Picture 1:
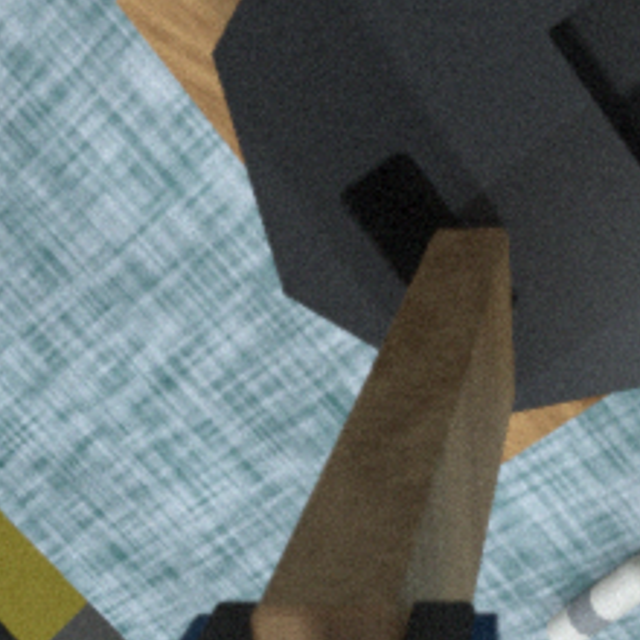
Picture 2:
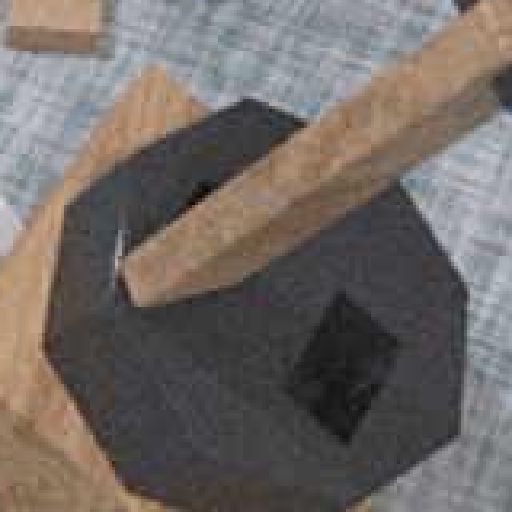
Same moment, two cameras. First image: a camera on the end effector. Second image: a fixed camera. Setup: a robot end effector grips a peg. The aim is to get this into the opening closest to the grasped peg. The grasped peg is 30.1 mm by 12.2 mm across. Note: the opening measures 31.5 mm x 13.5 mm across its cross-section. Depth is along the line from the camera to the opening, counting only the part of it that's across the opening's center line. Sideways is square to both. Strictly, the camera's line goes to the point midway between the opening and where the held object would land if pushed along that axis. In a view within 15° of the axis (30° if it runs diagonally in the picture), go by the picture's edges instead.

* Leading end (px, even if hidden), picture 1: (475, 316)
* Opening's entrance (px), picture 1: (429, 249)
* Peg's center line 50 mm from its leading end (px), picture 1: (440, 427)
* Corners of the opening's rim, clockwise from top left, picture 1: (338, 195), (404, 148), (518, 301), (453, 345)
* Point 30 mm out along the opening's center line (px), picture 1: (405, 302)
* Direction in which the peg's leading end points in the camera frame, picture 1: [0.03, -0.33, 0.94]
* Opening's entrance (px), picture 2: (197, 239)
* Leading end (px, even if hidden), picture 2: (177, 273)
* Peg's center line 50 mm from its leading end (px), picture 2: (300, 189)
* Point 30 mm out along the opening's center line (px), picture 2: (268, 191)
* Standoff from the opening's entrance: 2.1 mm
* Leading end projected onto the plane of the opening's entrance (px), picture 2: (172, 276)
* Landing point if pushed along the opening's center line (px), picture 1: (476, 312)

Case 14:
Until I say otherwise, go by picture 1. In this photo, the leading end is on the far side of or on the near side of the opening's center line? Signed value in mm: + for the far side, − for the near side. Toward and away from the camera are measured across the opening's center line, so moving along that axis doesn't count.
7.5

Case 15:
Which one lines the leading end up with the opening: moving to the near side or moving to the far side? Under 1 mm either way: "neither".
Near side

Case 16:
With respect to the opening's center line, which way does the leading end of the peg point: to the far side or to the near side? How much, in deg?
0 degrees

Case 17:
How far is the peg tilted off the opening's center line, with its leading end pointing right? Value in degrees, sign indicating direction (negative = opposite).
0

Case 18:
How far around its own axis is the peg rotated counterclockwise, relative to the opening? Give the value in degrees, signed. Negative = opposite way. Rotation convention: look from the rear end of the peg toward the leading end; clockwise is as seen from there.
-34

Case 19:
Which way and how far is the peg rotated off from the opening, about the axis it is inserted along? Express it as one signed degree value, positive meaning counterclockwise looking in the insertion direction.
-34°
